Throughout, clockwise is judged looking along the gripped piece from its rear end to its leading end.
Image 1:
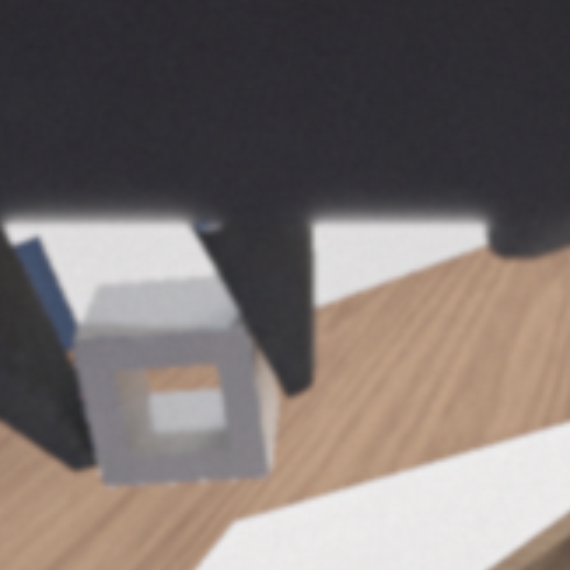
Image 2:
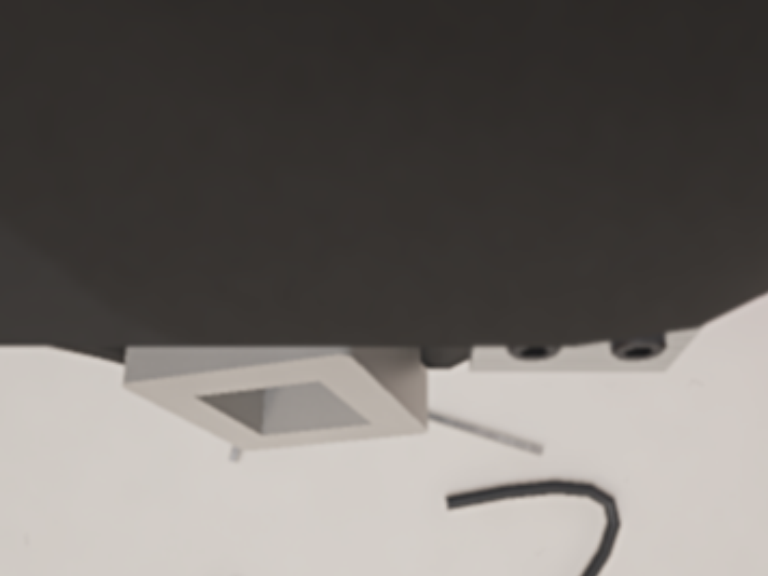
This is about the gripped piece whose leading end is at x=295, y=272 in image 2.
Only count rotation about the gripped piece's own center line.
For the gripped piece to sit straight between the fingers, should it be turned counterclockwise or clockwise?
clockwise
